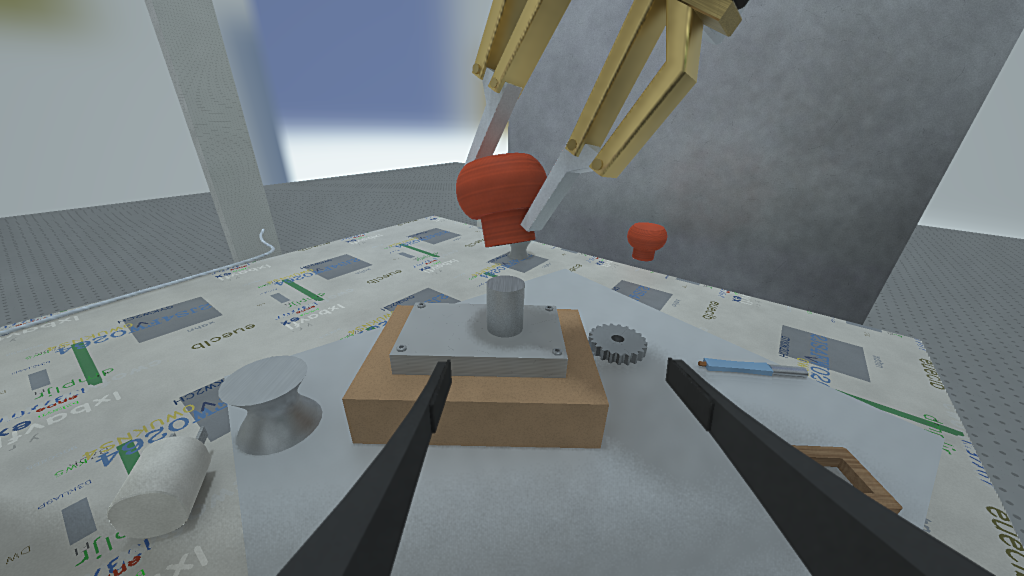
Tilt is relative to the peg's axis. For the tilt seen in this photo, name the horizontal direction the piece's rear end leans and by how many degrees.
Left, 10°

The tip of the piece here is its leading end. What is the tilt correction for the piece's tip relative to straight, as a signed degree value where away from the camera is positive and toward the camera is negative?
+20°

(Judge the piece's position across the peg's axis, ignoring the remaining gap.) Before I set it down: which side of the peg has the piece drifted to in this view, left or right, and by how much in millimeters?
Right, 2.2 millimeters

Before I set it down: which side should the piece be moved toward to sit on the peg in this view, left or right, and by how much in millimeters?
Left, 2.2 millimeters

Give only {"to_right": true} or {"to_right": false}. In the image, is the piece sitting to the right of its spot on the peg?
{"to_right": true}

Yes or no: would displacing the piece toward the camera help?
No

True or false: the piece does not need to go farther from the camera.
False
